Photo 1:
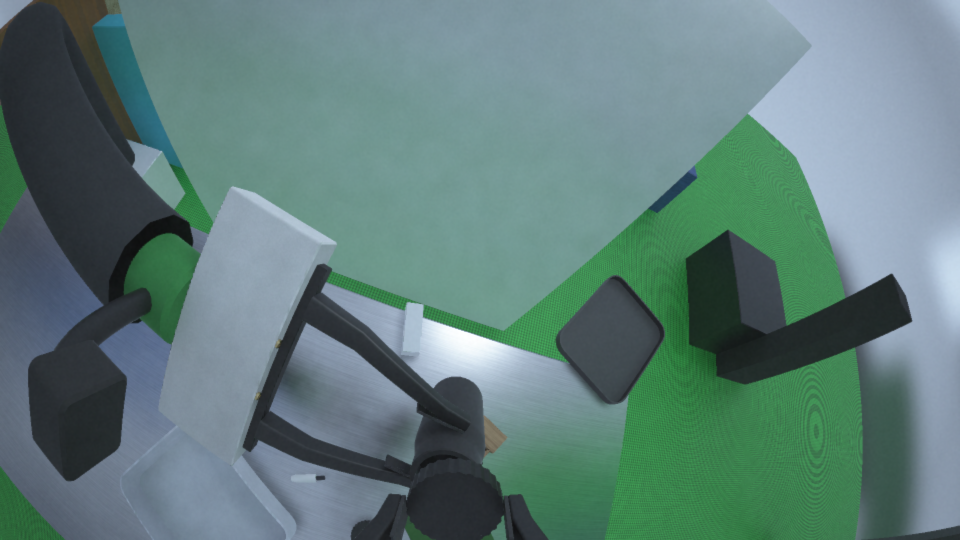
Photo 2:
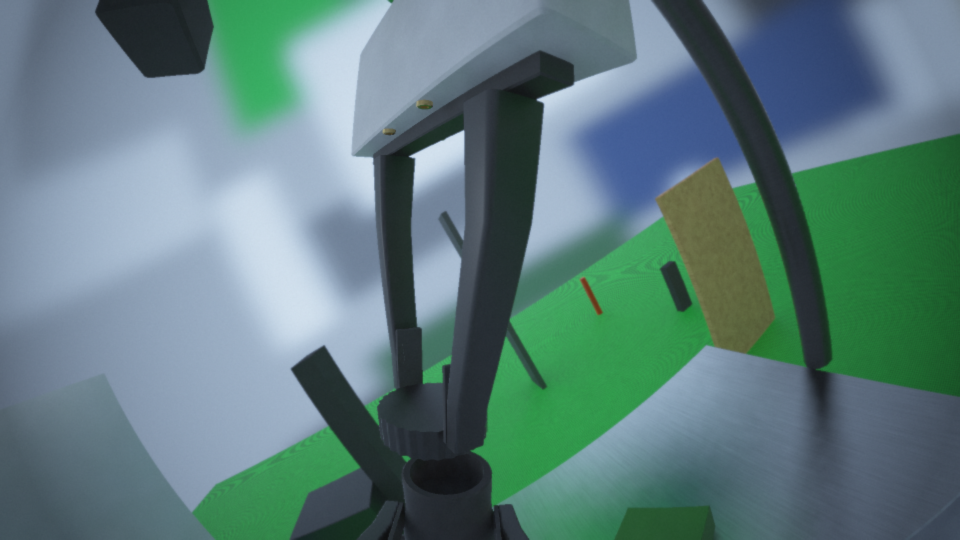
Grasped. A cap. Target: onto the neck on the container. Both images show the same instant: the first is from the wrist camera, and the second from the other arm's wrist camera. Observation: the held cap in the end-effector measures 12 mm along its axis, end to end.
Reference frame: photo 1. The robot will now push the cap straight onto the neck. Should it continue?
Not yet. Shift the cap 5.7 mm left and 2.8 mm away from the camera. Then guide it straight on.
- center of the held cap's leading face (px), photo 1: [455, 495]
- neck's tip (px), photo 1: [445, 479]
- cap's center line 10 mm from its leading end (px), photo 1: [455, 508]
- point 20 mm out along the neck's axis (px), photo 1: [441, 502]
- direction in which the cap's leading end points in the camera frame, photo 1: [-0.03, 0.00, 1.00]
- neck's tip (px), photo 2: [446, 470]
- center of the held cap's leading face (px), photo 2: [433, 430]
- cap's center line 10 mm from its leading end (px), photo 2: [432, 407]
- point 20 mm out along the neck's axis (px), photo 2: [444, 430]
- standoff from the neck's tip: 17.3 mm
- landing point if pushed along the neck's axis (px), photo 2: [435, 464]
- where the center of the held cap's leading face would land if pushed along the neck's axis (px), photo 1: [457, 476]
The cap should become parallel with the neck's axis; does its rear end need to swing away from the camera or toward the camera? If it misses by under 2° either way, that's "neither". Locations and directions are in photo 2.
neither
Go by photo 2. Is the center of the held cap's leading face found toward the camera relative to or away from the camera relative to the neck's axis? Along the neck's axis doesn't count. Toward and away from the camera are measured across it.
away
